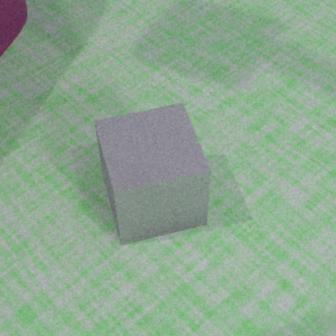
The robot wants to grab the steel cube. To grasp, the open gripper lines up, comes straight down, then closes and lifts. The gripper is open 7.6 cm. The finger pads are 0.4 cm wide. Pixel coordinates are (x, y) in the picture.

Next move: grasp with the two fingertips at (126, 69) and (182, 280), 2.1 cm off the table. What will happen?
It's held firmly, and lifts cleanly.
